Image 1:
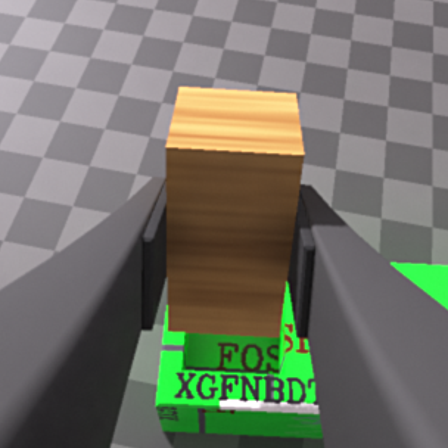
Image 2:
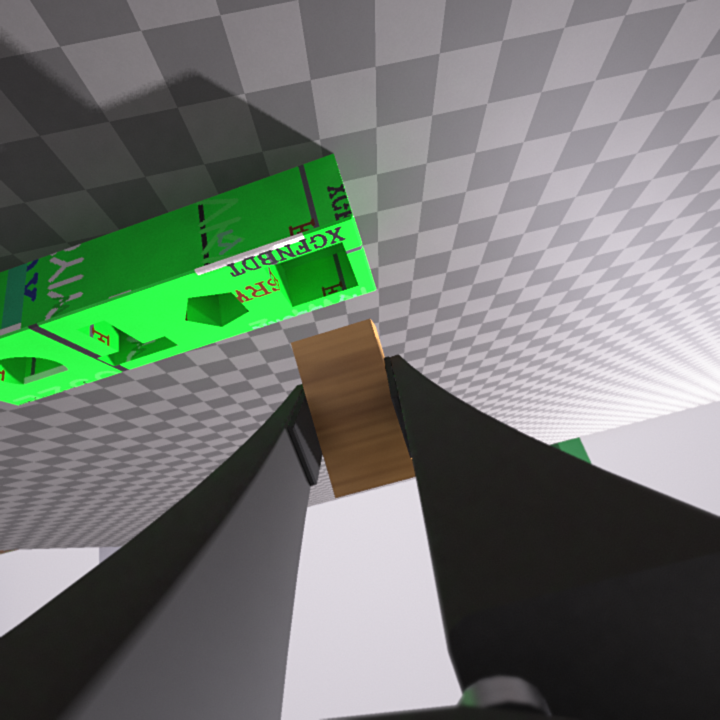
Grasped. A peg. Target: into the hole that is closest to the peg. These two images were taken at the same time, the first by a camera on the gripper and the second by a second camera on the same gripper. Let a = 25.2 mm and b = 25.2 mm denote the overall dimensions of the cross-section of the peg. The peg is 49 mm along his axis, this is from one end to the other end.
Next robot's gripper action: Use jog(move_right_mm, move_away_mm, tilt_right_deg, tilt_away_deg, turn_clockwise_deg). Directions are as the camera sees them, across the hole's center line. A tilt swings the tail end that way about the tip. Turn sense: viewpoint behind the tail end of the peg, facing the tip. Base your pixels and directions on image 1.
jog(3.1, 3.4, 0, -21, 0)
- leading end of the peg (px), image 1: (225, 294)
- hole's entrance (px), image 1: (235, 322)
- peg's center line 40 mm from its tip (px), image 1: (234, 154)
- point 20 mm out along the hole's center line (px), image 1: (238, 293)
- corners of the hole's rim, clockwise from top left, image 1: (189, 275), (284, 279), (285, 375), (181, 370)
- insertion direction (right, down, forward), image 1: [-0.04, 0.58, 0.81]
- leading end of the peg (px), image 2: (336, 333)
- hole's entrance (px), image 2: (315, 277)
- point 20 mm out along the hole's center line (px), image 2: (326, 324)
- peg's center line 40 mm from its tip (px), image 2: (370, 450)
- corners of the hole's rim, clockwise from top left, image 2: (263, 268), (342, 241), (359, 285), (292, 307)
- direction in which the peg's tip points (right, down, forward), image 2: [-0.28, -0.96, 0.04]
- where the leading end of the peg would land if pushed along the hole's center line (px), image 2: (320, 269)
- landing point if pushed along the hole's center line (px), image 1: (223, 333)
